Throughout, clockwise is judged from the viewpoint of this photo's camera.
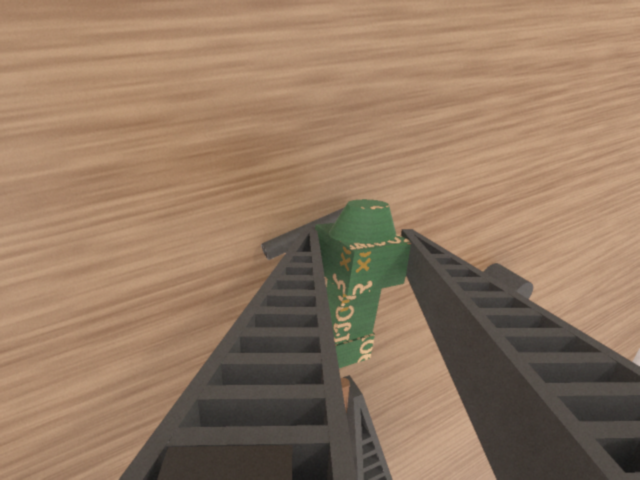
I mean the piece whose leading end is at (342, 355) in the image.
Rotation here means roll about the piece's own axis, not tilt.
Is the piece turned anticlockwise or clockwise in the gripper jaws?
Anticlockwise

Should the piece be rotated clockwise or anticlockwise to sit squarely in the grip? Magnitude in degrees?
Clockwise, 28°
